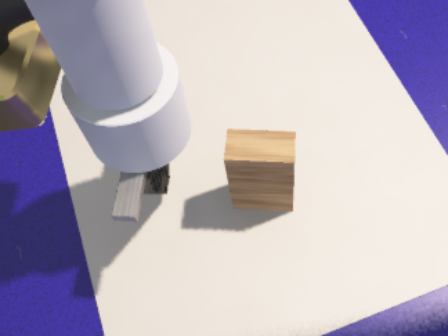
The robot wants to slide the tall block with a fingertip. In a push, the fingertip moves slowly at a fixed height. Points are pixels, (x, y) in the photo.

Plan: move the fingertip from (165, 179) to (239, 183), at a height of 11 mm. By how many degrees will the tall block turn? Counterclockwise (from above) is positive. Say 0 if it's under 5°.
0
